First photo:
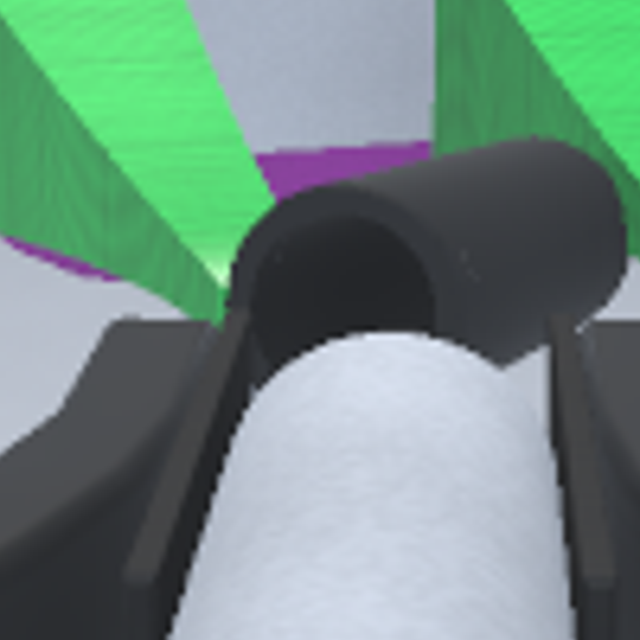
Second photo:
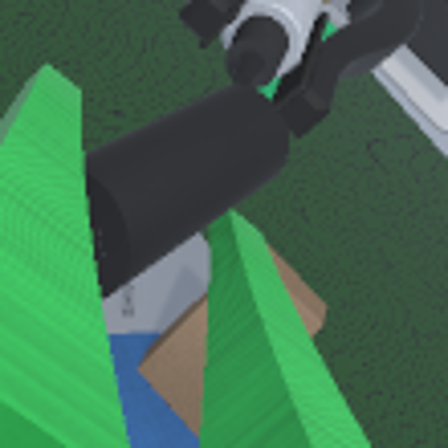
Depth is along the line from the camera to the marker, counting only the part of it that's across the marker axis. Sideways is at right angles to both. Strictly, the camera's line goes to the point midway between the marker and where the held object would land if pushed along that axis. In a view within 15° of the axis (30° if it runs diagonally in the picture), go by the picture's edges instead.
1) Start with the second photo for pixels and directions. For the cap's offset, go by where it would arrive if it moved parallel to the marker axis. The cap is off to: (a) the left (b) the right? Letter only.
b

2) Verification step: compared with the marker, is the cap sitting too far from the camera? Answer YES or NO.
YES

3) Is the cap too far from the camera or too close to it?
Too far from the camera, by 1.5 mm.

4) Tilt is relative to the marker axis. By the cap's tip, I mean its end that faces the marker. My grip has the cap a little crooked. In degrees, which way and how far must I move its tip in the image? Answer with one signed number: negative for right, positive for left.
18°

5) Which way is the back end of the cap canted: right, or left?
It's canted left.
